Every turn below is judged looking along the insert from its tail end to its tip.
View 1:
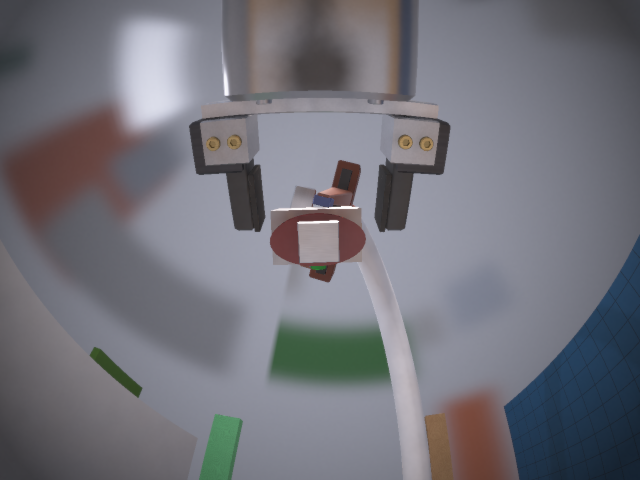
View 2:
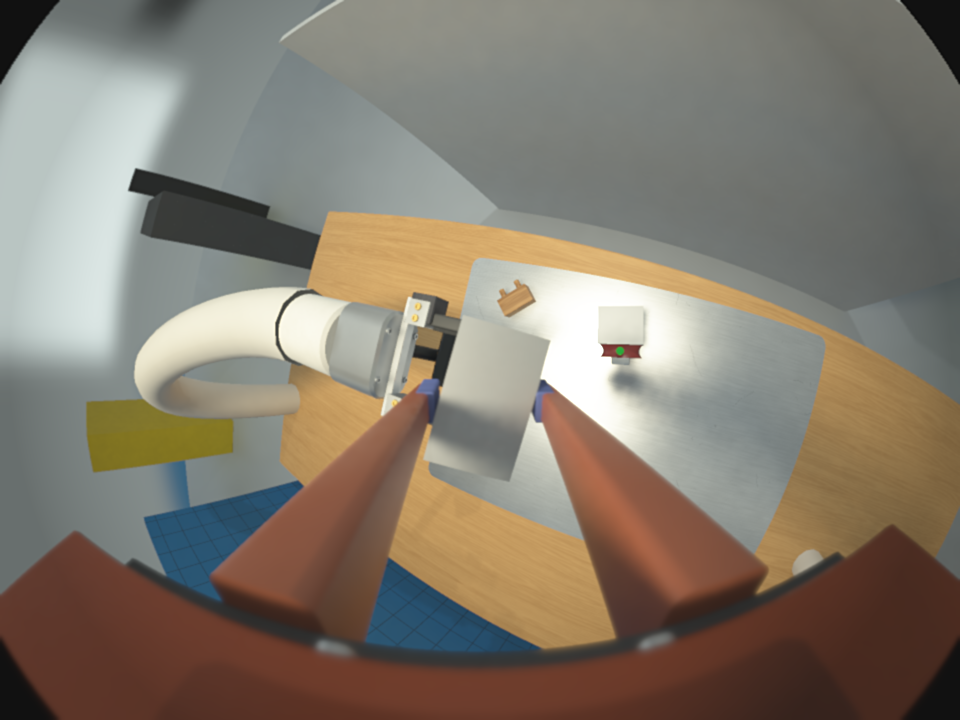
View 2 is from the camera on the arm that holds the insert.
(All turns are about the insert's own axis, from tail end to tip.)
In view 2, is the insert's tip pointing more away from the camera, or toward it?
Away

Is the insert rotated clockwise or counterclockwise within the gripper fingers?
Clockwise
